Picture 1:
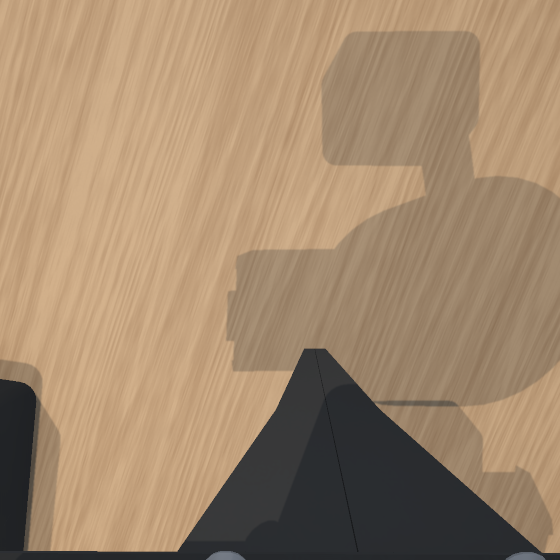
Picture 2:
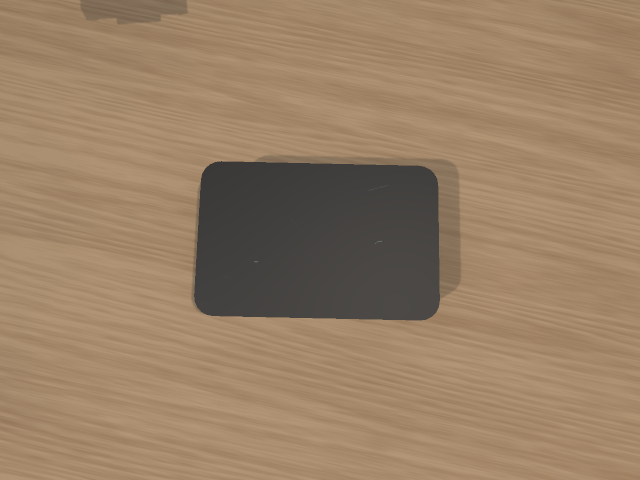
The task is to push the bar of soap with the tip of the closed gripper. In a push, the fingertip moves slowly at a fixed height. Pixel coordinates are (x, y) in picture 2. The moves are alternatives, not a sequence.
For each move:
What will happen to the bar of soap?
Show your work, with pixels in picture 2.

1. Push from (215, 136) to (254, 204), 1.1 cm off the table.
Center of mass: (318, 243)
Looking along the push, its line passes 1.5 cm right of the center of mass.
Pushing on the right turns it counterclockwise.
Answer: It slides, and turns counterclockwise by about 15° (seen from above).

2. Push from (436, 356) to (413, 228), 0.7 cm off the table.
Center of mass: (318, 243)
Looking along the push, its line passes 4.1 cm right of the center of mass.
Pushing on the right turns it counterclockwise.
Answer: It slides, and turns counterclockwise by about 30° (seen from above).

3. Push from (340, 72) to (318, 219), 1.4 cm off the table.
Center of mass: (318, 243)
Looking along the push, its line passes 0.1 cm right of the center of mass.
That leaves almost no lever to turn it.
Answer: It slides along with almost no turn.

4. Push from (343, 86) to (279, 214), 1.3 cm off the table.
Center of mass: (318, 243)
Looking along the push, its line passes 2.0 cm right of the center of mass.
Pushing on the right turns it counterclockwise.
Answer: It slides, and turns counterclockwise by about 20° (seen from above).
